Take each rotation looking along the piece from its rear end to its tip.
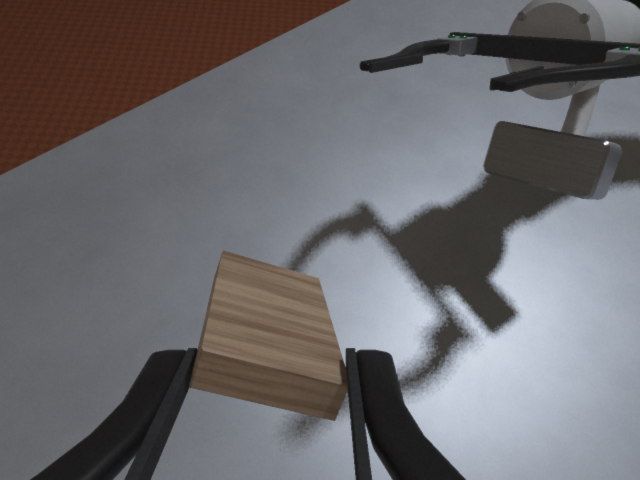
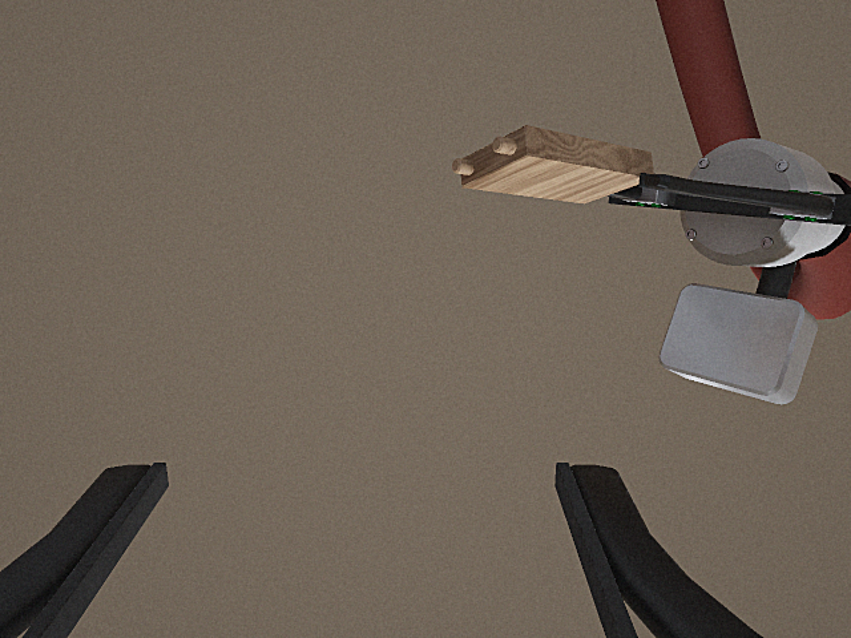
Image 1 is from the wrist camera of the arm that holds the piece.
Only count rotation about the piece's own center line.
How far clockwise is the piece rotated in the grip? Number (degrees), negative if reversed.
20
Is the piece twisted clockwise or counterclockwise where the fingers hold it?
clockwise
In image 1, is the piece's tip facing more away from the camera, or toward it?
away
